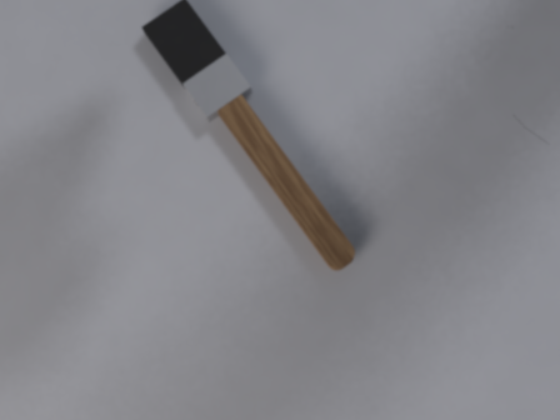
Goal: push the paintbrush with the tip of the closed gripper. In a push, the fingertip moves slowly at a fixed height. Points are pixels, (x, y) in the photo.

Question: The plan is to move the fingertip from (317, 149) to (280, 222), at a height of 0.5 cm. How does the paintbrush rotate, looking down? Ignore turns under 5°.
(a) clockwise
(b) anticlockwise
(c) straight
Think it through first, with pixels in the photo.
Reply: In the photo, it goes mostly down.
The center of mass is at (241, 120).
The push's line passes right of the center of mass.
Pushing down, right of the center of mass, turns it clockwise.
Answer: a
